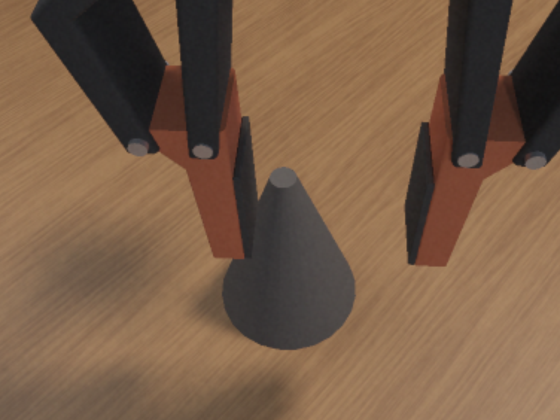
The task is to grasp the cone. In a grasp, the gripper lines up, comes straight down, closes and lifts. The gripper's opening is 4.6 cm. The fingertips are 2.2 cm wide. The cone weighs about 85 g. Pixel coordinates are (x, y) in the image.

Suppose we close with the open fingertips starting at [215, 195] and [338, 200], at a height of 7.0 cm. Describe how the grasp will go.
It's held firmly, and lifts cleanly.
